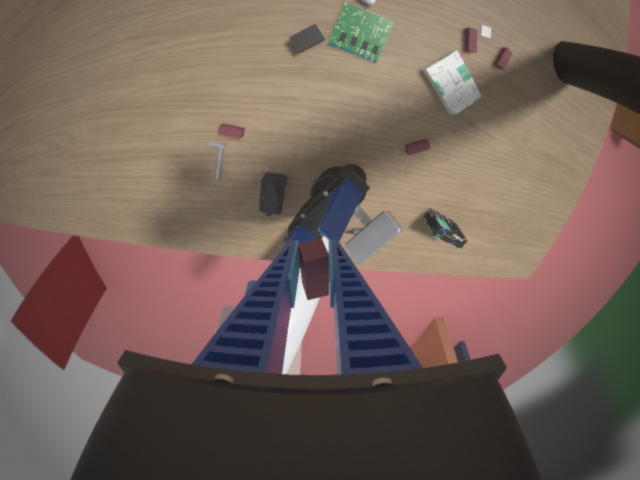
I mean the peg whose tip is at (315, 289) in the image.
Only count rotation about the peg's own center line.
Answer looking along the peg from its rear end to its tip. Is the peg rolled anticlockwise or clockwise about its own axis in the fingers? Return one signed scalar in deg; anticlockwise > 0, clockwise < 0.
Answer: 17
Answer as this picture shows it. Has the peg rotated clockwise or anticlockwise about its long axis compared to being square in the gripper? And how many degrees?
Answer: Anticlockwise, 17°
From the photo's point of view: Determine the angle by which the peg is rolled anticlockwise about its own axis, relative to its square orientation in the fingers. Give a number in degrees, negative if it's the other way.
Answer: 17
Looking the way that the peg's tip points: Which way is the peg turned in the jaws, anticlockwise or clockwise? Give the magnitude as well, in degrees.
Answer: Anticlockwise, 17°
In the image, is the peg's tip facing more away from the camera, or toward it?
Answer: Away
